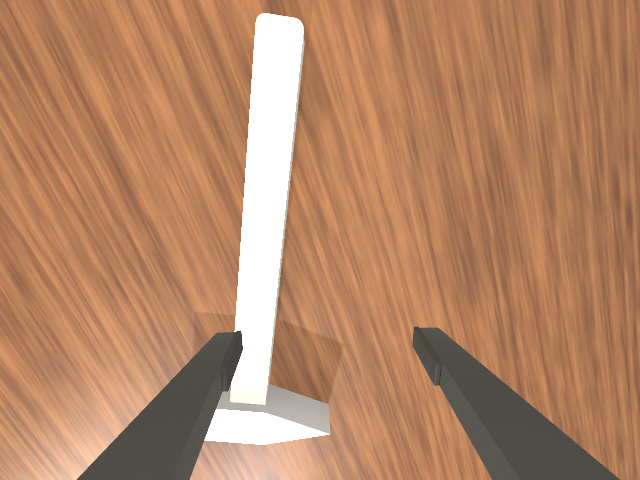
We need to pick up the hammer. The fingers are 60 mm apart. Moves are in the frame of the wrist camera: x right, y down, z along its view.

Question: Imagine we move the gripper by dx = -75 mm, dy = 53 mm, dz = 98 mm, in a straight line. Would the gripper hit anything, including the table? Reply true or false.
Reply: true
